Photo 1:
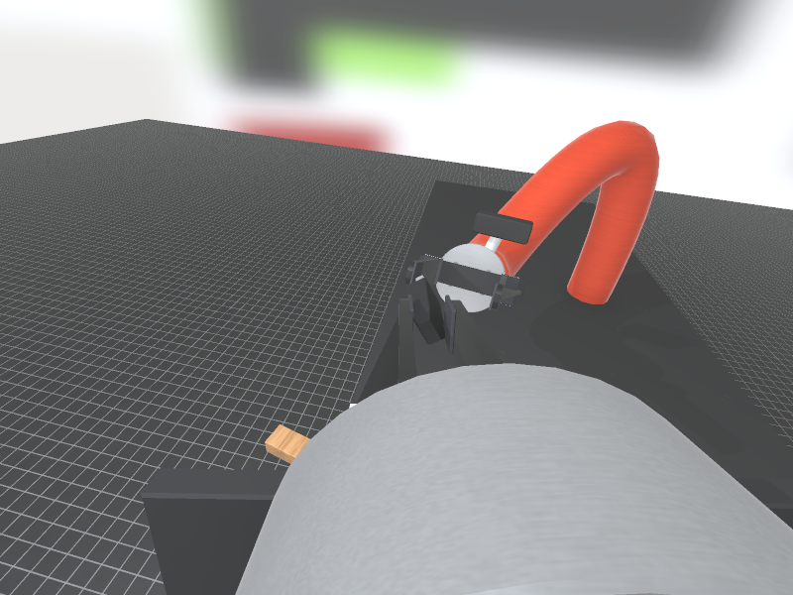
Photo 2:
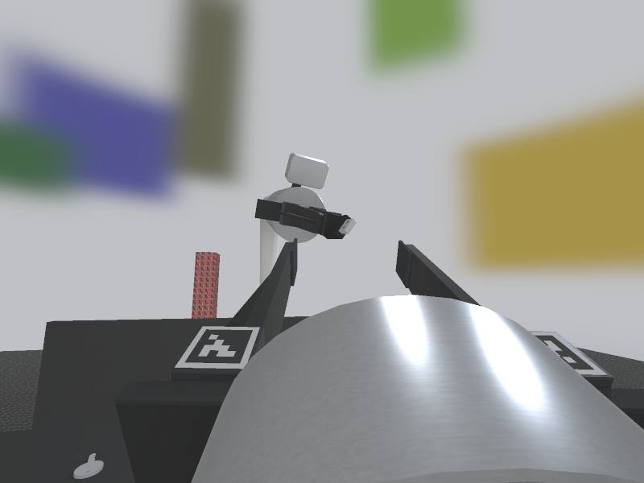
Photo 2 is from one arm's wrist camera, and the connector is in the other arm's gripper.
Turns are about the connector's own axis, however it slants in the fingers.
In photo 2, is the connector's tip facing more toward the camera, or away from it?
toward
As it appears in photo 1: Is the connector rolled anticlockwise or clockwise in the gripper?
anticlockwise
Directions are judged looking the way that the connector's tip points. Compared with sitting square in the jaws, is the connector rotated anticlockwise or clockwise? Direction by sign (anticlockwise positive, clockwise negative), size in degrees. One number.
30
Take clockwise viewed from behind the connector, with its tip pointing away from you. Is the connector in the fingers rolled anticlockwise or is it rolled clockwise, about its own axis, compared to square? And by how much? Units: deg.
anticlockwise, 30°
